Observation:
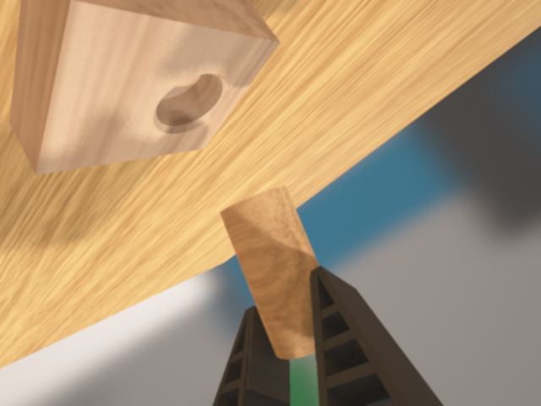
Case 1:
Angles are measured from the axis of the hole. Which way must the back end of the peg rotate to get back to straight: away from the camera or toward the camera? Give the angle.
Toward the camera, 7°

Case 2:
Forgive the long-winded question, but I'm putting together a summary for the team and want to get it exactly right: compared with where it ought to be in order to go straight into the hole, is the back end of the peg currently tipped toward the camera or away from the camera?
Away

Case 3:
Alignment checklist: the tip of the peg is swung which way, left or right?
right

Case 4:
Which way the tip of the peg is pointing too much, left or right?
It points too much to the right.

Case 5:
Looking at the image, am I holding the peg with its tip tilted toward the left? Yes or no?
No
